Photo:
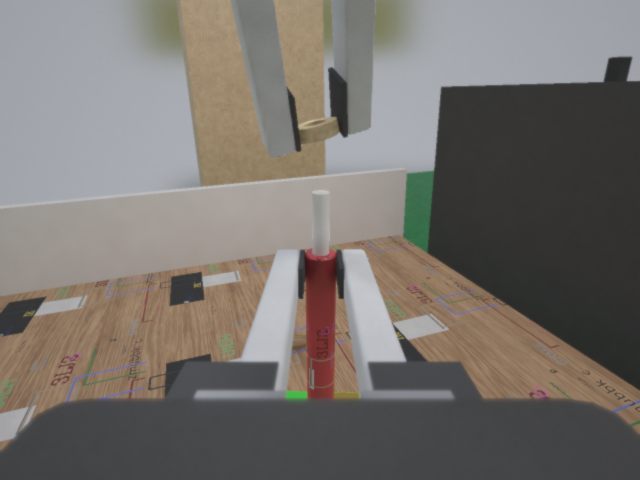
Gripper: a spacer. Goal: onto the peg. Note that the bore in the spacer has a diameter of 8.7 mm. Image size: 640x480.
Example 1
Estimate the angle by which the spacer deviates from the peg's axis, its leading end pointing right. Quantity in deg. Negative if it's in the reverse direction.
+13

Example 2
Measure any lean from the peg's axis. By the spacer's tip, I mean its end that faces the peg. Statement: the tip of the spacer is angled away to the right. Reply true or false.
true

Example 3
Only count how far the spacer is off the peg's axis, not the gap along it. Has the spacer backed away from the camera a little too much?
Yes

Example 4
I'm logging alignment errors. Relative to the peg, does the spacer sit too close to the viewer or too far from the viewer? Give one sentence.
It sits too far from the viewer.

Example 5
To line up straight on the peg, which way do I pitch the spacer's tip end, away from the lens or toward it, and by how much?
Toward the lens, 5°

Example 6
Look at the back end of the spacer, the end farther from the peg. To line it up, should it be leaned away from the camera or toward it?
Away

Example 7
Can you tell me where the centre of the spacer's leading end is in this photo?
(317, 137)

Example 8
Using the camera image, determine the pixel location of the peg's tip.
(320, 192)

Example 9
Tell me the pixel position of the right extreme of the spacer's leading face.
(339, 132)

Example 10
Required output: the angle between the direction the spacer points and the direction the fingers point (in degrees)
26

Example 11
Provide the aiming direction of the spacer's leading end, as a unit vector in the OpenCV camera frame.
[0.23, 0.88, 0.41]

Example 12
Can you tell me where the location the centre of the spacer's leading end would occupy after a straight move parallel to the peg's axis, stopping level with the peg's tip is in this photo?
(317, 190)

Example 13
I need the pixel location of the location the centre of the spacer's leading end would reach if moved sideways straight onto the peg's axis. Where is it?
(320, 138)
